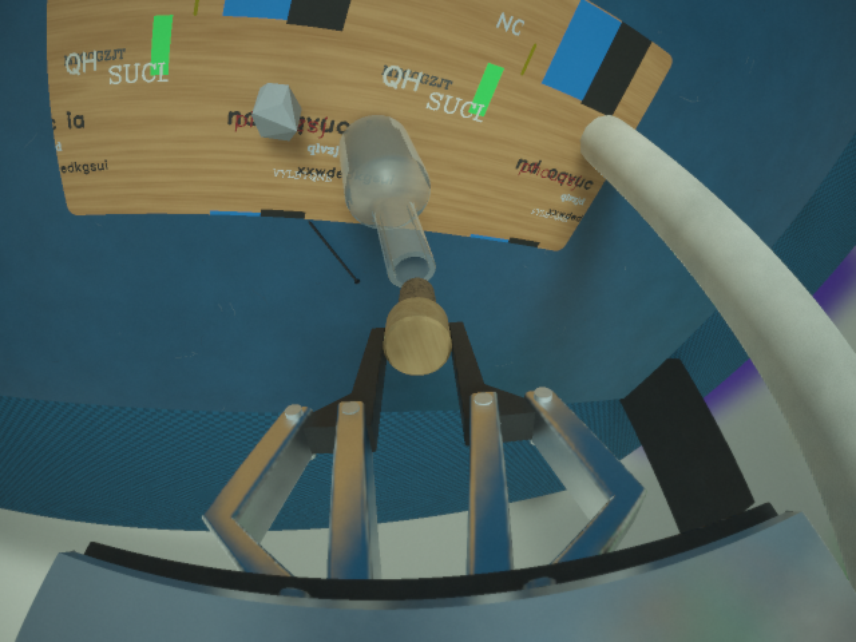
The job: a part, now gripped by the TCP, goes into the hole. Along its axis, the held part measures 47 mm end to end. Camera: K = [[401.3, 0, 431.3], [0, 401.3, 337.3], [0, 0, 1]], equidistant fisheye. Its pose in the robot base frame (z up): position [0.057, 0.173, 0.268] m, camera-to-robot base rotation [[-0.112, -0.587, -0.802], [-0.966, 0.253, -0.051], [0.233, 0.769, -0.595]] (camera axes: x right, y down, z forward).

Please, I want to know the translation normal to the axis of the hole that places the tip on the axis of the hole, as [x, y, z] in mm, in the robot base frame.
[0.2, -0.8, 0.0]
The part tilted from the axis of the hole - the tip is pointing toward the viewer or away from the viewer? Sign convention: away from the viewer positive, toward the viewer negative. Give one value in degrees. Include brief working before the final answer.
If it were straight, the part would be seen about 47° from end-on
It's seen about 22° from end-on
Its tail end leans 47 - 22 = 25° toward the viewer, so its tip points away from the viewer
=> +25
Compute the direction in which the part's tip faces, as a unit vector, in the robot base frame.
[-0.42, -0.13, -0.90]
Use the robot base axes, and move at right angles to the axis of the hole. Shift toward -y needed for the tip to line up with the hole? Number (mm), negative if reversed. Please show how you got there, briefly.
Move to the right ≈ 0.8 mm, along [0.06, -1.00, 0.00]
Move away from the viewer ≈ -0.1 mm, along [-1.00, -0.06, 0.00]
y: 0.8 × -1.0 + -0.1 × -0.06 = -0.8 mm
=> +0.8
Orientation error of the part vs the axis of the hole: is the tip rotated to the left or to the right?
Right
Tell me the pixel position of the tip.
[417, 293]
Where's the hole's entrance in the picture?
[412, 270]
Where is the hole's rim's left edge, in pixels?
[394, 276]
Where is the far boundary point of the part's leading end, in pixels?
[420, 309]
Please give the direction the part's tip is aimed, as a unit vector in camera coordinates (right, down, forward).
[-0.04, -0.47, 0.88]
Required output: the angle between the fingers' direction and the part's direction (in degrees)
0 degrees
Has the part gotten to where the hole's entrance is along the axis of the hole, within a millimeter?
No
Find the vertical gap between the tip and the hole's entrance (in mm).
14.6 mm
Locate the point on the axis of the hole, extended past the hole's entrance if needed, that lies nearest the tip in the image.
[418, 293]
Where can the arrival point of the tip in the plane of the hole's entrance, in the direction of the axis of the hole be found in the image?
[410, 271]
